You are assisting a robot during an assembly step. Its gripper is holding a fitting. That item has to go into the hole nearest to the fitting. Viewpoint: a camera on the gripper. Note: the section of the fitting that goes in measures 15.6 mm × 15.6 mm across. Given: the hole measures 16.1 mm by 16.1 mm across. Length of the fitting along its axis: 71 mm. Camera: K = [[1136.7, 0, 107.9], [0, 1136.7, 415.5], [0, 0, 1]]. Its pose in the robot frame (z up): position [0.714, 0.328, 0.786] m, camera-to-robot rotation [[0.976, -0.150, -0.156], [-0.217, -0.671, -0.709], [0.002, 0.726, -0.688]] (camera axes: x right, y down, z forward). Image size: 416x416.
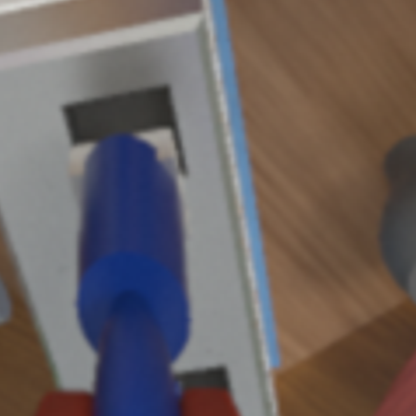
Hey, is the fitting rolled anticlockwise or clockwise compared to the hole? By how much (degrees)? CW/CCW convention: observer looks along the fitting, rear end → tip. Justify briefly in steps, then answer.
Across its tip, its midline runs from [88, 180] to [172, 165]
Matched to the hole, that would run from [88, 180] to [172, 165]
So it's rolled about 0°
=> 0°
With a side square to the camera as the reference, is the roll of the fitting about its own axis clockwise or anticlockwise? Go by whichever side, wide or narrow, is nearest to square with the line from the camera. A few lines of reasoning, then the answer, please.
Across its tip, its midline runs from [88, 180] to [172, 165]
Square to the camera, that would run from [87, 174] to [172, 171]
So it's rolled about 10° anticlockwise
=> anticlockwise
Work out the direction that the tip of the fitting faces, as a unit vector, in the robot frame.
[0.00, 0.00, -1.00]
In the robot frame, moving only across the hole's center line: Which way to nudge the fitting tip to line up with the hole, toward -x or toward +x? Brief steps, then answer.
Move to the right ≈ -0.6 mm, along [0.98, -0.18, 0.00]
Move further from the camera ≈ 2.1 mm, along [-0.18, -0.98, 0.00]
x: -0.6 × 0.98 + 2.1 × -0.18 = -1.0 mm
=> -x
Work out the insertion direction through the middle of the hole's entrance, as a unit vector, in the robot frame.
[0.00, 0.00, -1.00]
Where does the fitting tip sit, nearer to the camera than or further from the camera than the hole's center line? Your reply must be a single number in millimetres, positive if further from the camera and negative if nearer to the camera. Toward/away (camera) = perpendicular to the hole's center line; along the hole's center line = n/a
-2.1
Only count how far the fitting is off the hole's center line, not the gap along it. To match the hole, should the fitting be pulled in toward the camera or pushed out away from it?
Pushed out
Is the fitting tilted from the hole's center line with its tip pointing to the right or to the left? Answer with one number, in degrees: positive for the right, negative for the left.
0
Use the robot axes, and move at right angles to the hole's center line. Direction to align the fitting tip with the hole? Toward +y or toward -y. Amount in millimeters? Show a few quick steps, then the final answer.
Move to the right ≈ -0.6 mm, along [0.98, -0.18, 0.00]
Move further from the camera ≈ 2.1 mm, along [-0.18, -0.98, 0.00]
y: -0.6 × -0.18 + 2.1 × -0.98 = -2.0 mm
=> -y, 2.0 mm
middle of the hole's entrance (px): [126, 141]
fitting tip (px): [130, 173]
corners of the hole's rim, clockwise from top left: [66, 108], [165, 89], [182, 172], [89, 190]
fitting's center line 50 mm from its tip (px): [136, 403]
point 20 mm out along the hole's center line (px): [127, 215]
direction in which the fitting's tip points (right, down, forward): [0.00, -0.73, 0.69]
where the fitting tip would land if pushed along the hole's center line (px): [129, 130]
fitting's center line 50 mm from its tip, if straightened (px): [136, 403]
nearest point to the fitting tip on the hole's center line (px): [127, 184]
